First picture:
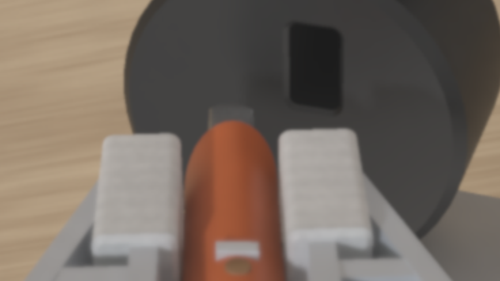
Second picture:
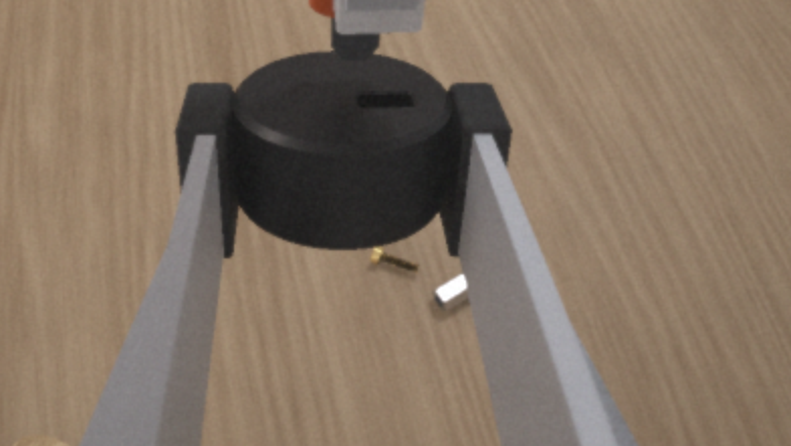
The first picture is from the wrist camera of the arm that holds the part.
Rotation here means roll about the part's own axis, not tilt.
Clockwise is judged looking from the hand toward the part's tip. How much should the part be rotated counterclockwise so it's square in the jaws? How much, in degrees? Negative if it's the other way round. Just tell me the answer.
3
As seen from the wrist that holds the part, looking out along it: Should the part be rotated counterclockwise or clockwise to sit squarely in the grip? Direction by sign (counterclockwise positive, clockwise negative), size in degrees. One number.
3
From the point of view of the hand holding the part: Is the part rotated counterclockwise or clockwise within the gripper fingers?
clockwise
